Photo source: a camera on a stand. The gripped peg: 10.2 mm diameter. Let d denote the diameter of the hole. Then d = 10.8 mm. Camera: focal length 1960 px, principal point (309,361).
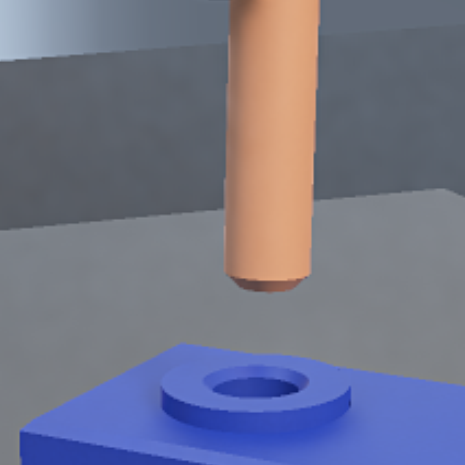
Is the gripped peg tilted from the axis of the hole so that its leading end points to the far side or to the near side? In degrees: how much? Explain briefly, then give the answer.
If it were straight, the gripped peg would be seen about 75° from end-on
It's seen about 78° from end-on
Its top leans 78 - 75 = 3° to the far side, so its leading end points to the near side
Answer: near side, 3°
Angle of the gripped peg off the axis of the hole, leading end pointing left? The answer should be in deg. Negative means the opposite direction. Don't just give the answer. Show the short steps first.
Leading end at (266,286)
30 mm back along its center line: (273,28)
If it were straight, that would be at (266,29)
The difference has a component of 7.2 px right
At about 8.81 px/mm, that's 7.2 / 8.81 = 0.8 mm
Its top leans asin(0.8 / 30) = 2° that way, so its leading end points left
Answer: +2
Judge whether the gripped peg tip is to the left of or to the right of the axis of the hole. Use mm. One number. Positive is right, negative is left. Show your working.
Leading end at (266,286), hole at (255,381)
Gap along the axis ≈ 14.1 mm
Pushed straight in, it lands at (266,399)
Its miss has a component of 10.2 px right
Scale that way ≈ 8.23 px/mm
Offset = 10.2 / 8.23 = 1.2 mm
Answer: +1.2
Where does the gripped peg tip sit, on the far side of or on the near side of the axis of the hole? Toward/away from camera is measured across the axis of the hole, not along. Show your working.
Leading end at (266,286), hole at (255,381)
Gap along the axis ≈ 14.1 mm
Pushed straight in, it lands at (266,399)
Its miss has a component of 18.3 px to the near side
Scale that way ≈ 2.56 px/mm
Offset = 18.3 / 2.56 = 7.1 mm
Answer: near side
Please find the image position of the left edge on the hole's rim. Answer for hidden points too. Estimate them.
(212,381)
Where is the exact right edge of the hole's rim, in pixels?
(299,381)
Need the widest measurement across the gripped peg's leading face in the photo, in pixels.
56 px
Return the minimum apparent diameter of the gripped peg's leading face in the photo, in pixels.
12 px
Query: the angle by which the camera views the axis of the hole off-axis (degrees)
72°
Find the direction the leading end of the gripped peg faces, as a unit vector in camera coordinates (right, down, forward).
[-0.03, 0.97, 0.25]
